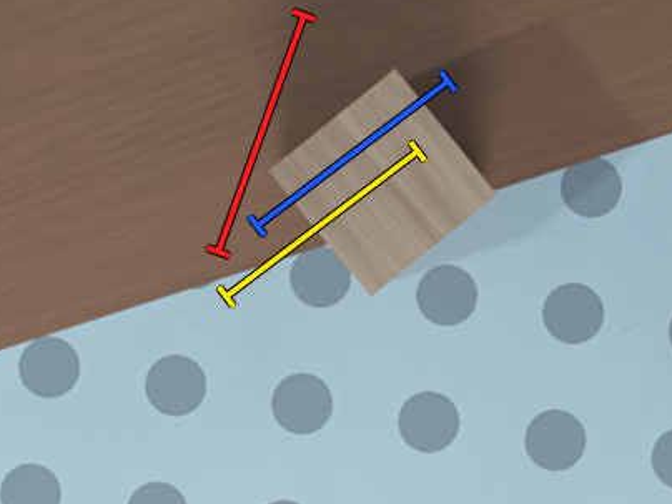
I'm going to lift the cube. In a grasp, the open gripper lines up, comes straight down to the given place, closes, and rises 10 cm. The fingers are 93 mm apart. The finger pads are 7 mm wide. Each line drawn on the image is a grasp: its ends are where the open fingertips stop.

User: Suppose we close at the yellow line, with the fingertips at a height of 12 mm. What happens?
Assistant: A finger hits the cube on the way in.
